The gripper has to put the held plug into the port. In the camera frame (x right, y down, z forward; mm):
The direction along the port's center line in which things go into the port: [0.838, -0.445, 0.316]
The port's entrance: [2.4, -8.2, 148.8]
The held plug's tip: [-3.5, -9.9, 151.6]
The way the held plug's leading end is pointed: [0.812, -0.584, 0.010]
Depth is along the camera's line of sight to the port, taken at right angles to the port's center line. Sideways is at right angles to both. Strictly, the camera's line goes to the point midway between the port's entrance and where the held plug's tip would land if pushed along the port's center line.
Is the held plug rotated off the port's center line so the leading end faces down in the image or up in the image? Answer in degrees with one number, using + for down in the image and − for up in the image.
-8.8

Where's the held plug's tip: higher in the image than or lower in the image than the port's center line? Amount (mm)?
4 mm higher

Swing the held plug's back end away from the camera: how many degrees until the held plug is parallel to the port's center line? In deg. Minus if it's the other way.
-17.4

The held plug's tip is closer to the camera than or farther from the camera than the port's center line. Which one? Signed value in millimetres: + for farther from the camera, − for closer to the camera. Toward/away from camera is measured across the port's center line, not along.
4
